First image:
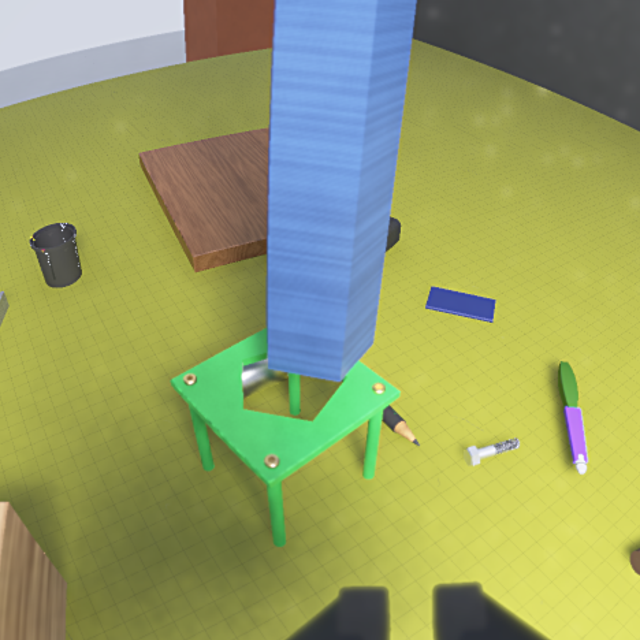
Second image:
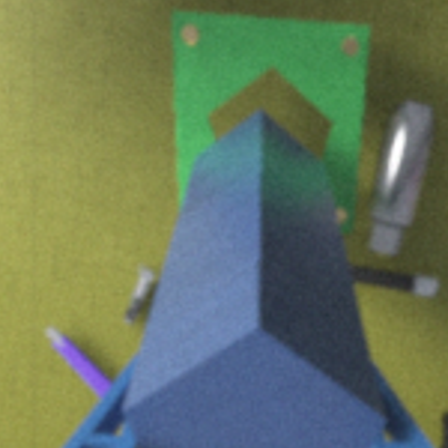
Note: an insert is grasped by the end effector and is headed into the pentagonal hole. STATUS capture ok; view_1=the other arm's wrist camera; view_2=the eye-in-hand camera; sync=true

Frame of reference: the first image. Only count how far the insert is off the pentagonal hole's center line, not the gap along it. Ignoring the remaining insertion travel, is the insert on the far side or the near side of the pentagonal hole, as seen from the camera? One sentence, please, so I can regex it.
It is on the far side.
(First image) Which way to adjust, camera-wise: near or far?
Near.
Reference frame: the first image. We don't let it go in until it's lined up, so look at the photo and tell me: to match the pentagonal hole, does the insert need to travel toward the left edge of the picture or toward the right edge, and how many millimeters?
Toward the left edge, 9 mm
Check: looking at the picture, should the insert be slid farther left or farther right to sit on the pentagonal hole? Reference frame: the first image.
Farther left
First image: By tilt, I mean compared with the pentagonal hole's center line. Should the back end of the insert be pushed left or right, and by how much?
Left, 2°
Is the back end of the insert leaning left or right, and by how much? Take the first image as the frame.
Right, 2°
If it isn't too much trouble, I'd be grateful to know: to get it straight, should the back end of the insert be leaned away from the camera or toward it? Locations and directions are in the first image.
Toward
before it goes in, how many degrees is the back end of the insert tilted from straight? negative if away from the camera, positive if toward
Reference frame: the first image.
-4°
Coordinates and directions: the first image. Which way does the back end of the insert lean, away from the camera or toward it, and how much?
Away from the camera, 4 degrees.
